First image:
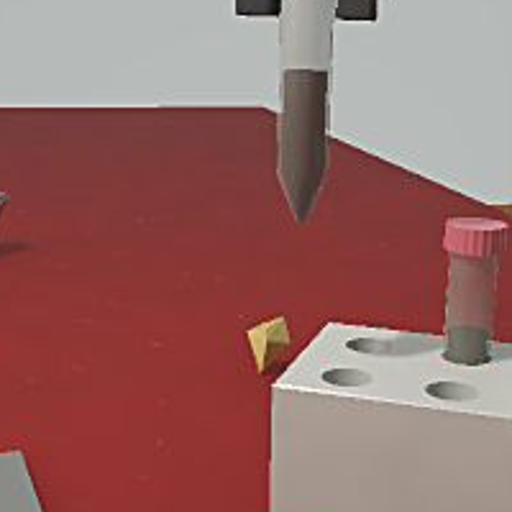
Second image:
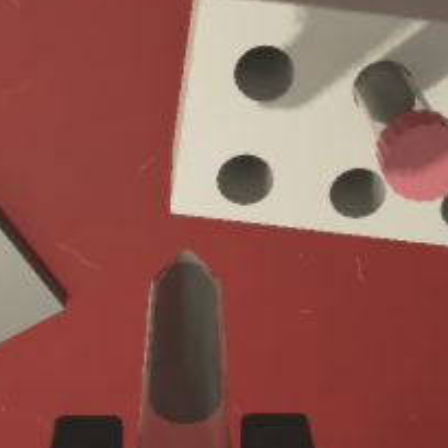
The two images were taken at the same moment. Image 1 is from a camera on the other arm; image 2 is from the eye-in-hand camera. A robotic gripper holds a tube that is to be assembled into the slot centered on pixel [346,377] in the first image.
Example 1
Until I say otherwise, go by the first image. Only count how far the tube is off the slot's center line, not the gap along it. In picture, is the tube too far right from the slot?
No
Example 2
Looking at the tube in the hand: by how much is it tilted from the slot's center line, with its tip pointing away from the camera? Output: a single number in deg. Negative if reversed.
0
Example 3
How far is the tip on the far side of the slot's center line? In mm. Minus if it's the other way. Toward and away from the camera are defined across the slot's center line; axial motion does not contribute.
7
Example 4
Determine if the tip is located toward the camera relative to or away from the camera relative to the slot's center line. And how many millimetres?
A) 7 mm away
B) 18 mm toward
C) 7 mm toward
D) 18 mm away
A
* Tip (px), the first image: (301, 219)
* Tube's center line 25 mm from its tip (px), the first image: (303, 127)
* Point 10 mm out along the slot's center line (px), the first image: (348, 343)
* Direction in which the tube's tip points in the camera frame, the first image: [-0.02, 0.97, 0.26]
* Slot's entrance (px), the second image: (245, 180)
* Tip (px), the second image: (186, 256)
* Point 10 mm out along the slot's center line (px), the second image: (247, 199)
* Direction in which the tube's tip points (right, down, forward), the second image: [0.02, -0.38, 0.93]
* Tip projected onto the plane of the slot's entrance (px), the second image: (187, 162)
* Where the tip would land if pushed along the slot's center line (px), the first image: (296, 367)
